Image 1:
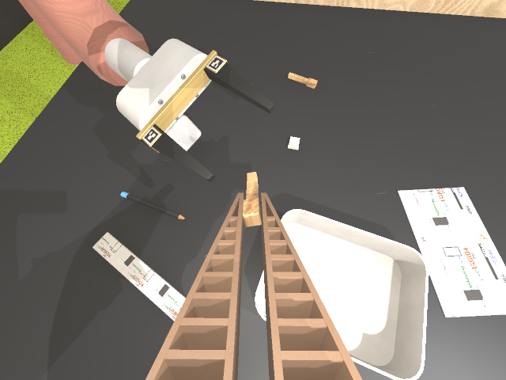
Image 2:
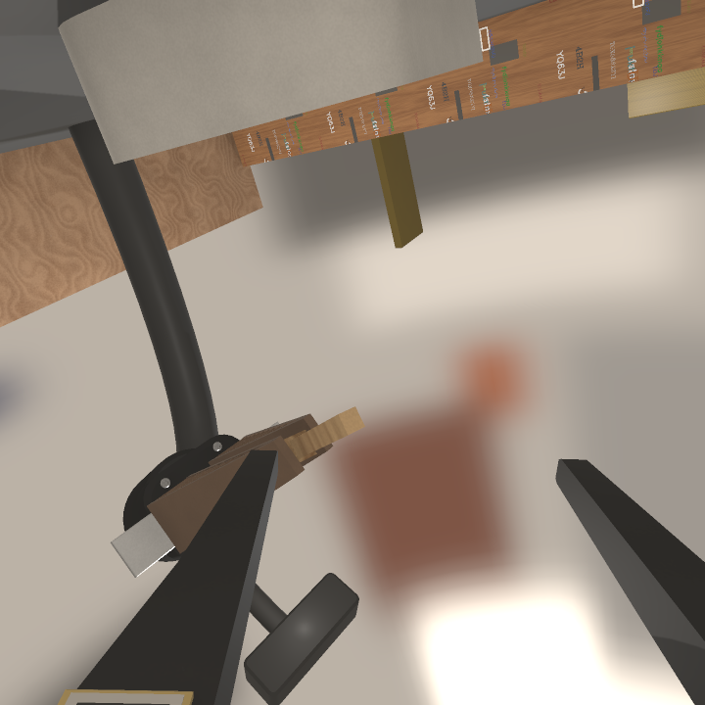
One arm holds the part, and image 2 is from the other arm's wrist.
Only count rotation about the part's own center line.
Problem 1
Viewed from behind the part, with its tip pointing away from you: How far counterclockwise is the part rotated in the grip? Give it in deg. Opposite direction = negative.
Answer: 11.3

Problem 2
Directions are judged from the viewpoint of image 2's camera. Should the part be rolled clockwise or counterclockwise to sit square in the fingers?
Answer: Counterclockwise
